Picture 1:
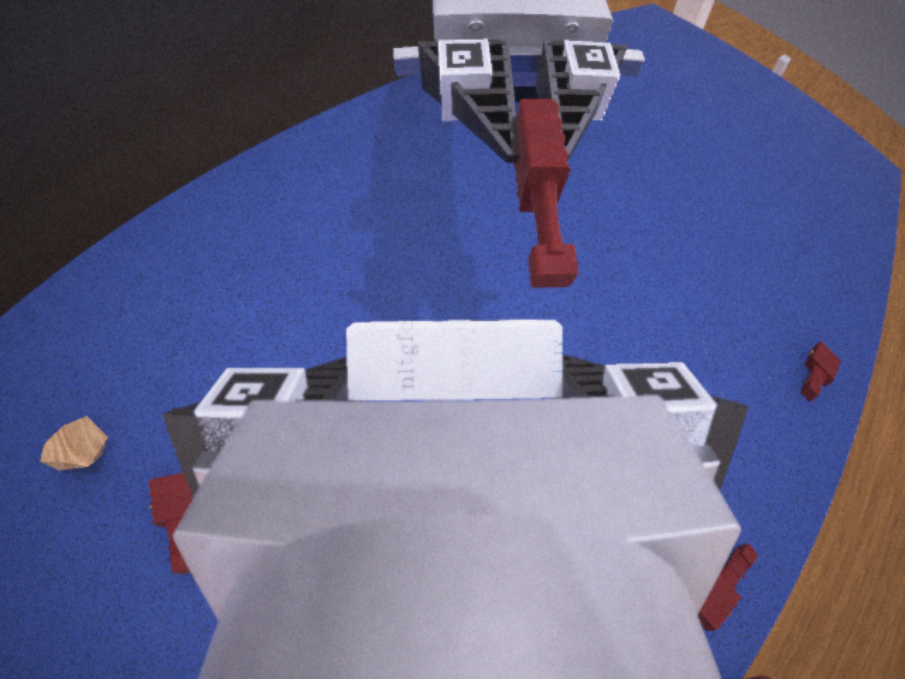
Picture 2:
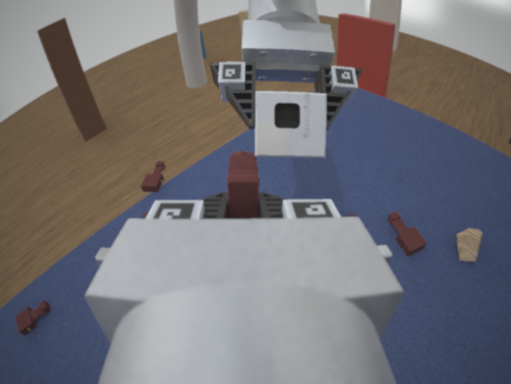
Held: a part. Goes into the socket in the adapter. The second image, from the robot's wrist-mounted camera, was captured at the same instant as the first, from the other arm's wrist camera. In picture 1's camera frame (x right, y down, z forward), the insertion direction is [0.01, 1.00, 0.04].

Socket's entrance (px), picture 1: [466, 320]
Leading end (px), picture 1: [554, 281]
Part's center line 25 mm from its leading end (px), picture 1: [544, 205]
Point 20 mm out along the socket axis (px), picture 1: [464, 236]
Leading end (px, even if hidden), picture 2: [242, 161]
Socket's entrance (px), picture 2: [287, 115]
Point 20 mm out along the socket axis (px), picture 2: [291, 113]
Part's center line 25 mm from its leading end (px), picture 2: [243, 179]
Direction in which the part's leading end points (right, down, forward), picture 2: [-0.04, -0.45, 0.89]
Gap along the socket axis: 11.2 mm
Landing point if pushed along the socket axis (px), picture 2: [243, 159]
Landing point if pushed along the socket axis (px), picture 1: [554, 319]
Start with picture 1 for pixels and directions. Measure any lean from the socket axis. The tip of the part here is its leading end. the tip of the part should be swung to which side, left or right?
left
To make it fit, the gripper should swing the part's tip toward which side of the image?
Left
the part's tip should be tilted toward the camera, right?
no
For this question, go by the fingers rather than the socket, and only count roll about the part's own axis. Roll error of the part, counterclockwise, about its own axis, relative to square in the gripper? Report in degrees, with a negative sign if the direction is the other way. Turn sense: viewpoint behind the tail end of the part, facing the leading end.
0
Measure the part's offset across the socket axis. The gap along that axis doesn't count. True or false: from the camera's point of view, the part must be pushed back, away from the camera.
False
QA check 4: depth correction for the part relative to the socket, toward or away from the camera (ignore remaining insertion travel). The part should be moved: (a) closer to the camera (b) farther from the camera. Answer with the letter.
a
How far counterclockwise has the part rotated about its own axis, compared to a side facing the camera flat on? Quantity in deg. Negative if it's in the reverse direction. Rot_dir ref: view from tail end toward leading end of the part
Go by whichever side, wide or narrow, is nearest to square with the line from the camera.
13
